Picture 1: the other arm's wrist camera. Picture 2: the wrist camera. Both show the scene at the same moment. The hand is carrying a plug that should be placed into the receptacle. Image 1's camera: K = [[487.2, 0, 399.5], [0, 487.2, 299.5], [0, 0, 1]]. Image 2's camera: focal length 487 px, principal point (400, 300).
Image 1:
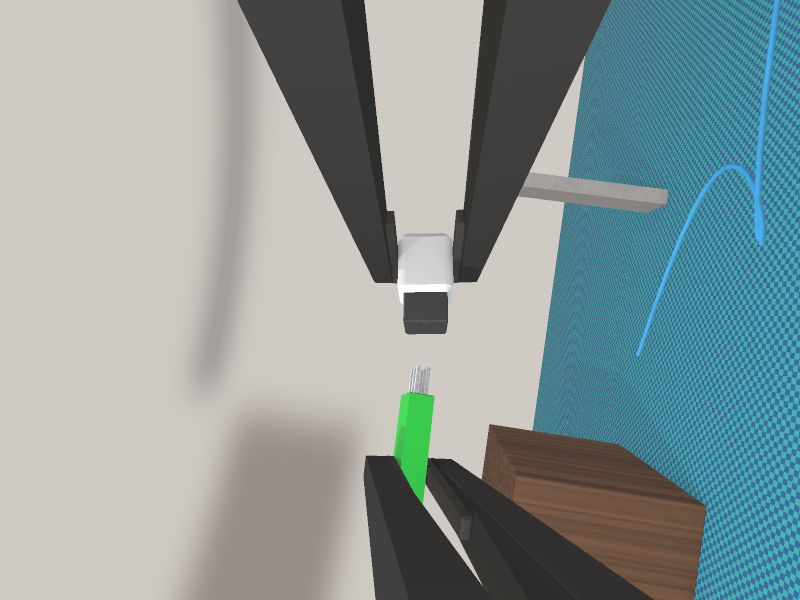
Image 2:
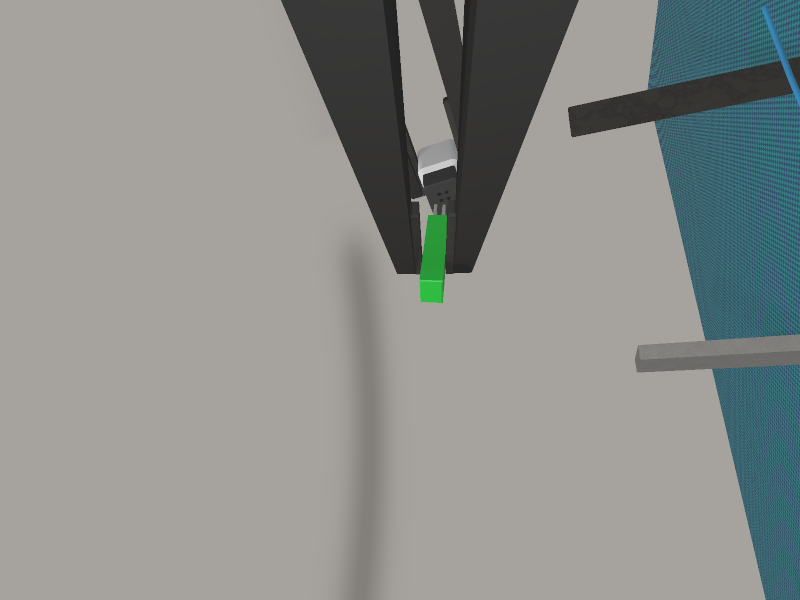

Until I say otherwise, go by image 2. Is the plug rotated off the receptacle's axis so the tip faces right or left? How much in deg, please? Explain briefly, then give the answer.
Tip at (439, 212)
30 mm back along its center line: (432, 280)
If it were straight, that would be at (445, 279)
The difference has a component of 13.2 px left
At about 3.72 px/mm, that's 13.2 / 3.72 = 3.5 mm
Its back end leans asin(3.5 / 30) = 7° that way, so its tip points right
Answer: right, 7°

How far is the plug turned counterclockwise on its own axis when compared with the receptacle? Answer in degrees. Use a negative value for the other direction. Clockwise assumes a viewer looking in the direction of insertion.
-17

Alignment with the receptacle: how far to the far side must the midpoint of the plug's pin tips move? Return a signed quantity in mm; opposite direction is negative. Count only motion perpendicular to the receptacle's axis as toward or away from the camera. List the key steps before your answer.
Image 2: tip at (439, 212), receptacle at (445, 199)
Image 1: tip at (420, 368), receptacle at (425, 328)
Let g be the gap along the axis, d the offset away from image 2's camera, and s the offset to the right in image 2
s ≈ -2.1 mm
In image 2 it looks 3.6 mm out along the axis: 0.57 g + 0.82 d + 0.01 s = 3.6
In image 1 it looks 9.8 mm out along the axis: 0.97 g + 0.24 d + 0.05 s = 9.8
Solving: g = 11.0 mm, d = -3.2 mm
Answer: 3.2
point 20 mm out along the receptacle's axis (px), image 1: (426, 406)
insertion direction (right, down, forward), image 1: [0.01, -0.95, 0.30]
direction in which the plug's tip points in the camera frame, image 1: [0.13, -0.94, 0.30]
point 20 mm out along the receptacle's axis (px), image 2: (449, 238)
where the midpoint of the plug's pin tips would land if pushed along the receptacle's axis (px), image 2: (438, 191)
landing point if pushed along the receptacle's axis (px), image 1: (420, 324)
